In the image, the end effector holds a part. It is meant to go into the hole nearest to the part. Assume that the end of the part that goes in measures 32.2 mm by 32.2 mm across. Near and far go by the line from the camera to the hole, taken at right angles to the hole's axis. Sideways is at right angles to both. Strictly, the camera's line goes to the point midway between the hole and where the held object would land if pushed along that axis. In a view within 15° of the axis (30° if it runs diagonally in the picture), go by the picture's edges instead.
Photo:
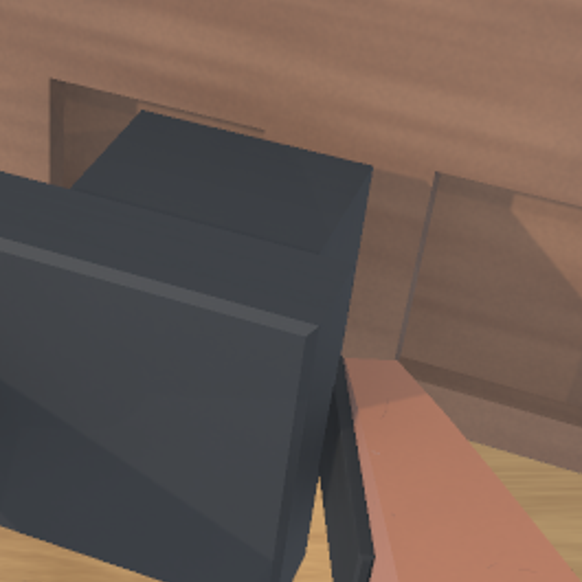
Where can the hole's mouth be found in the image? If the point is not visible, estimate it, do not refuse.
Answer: (148, 207)
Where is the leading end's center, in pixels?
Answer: (244, 242)
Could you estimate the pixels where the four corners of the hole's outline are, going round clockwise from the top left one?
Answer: (49, 77), (264, 129), (240, 329), (48, 275)
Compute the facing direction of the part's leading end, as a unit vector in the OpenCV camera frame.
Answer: [0.40, -0.64, 0.65]
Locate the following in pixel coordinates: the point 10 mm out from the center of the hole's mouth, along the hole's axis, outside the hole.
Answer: (120, 238)
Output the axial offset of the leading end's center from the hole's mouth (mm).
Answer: 7.1
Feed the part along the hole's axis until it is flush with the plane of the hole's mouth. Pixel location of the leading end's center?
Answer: (261, 219)
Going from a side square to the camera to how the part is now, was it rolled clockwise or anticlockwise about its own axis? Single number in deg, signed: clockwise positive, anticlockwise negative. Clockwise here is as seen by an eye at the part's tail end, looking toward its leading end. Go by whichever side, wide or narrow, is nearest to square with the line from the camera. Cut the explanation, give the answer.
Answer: -25
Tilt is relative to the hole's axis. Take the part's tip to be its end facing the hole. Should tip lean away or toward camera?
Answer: away
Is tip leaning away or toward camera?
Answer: toward
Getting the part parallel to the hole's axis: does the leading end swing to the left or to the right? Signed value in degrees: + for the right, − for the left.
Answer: +2
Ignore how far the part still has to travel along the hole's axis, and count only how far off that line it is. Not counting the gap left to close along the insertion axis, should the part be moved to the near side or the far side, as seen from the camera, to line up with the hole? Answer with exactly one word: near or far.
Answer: far
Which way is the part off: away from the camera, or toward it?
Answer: toward
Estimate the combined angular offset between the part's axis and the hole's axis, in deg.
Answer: 3
